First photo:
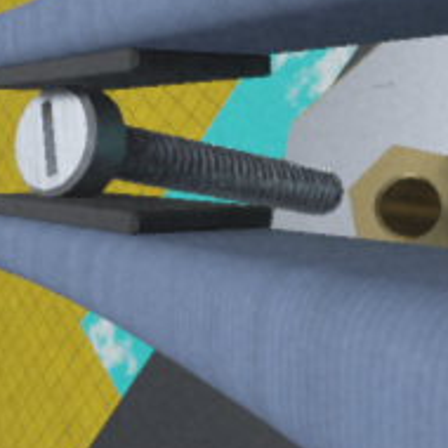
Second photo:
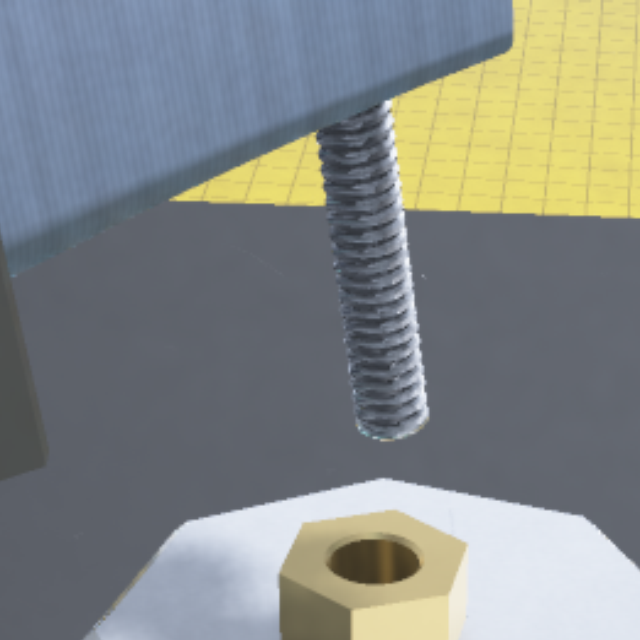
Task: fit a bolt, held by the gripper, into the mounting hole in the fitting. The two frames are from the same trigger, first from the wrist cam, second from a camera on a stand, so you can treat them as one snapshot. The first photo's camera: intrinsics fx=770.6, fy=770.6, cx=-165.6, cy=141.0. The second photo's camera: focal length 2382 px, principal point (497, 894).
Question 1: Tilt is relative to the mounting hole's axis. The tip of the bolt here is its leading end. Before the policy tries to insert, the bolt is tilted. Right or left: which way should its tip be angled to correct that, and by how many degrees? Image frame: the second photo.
Left, 7 degrees
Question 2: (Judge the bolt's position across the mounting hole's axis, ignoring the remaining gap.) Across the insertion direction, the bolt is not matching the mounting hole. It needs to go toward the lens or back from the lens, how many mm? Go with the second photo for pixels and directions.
Toward the lens, 1 mm.
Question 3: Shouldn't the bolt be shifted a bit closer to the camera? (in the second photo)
Yes
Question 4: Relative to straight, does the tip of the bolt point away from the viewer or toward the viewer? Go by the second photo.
away
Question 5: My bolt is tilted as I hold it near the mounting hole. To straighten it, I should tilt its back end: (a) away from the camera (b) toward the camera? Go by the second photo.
a
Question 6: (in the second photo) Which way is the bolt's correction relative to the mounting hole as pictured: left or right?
Left
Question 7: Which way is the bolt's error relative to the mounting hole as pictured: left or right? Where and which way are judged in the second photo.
Right
